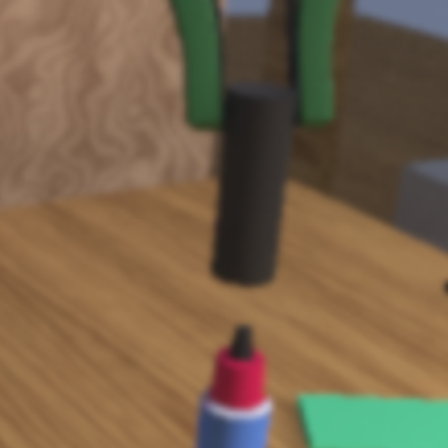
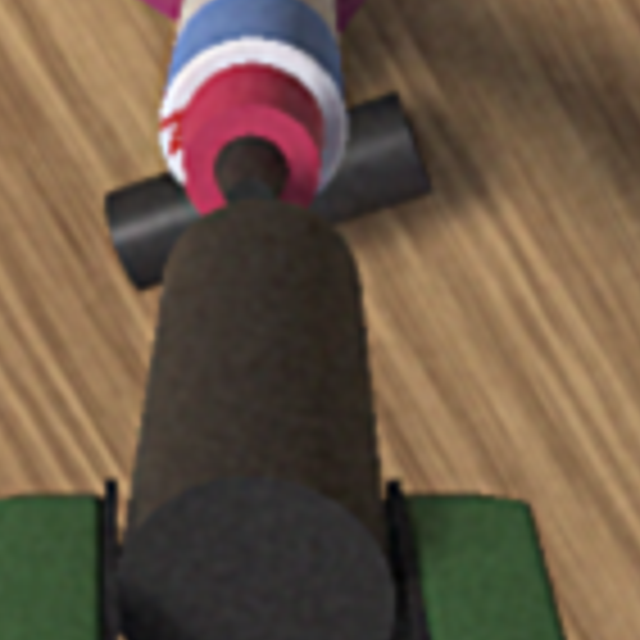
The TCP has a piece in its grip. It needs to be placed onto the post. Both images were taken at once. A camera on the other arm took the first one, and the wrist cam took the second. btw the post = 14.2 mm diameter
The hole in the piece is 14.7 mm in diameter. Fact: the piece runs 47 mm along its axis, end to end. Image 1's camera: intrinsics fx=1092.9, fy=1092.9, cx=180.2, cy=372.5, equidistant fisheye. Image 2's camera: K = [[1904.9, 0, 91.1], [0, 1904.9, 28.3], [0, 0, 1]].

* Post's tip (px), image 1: (244, 327)
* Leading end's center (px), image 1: (242, 274)
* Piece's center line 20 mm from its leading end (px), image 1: (250, 199)
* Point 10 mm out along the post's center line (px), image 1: (248, 291)
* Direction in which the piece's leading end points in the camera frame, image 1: [-0.08, 0.88, 0.46]
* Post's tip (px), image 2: (249, 200)
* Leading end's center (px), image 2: (261, 291)
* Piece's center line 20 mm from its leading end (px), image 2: (258, 397)
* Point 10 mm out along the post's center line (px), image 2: (247, 241)
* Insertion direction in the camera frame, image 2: [0.10, -0.26, 0.96]
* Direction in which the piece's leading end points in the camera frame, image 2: [0.10, -0.26, 0.96]
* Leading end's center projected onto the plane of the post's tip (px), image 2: (263, 235)
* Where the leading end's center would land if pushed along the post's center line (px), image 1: (237, 321)

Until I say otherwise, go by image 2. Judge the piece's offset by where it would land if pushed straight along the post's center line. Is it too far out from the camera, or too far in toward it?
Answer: Too far out from the camera, 3.2 mm.

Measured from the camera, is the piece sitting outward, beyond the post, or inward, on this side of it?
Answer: Outward
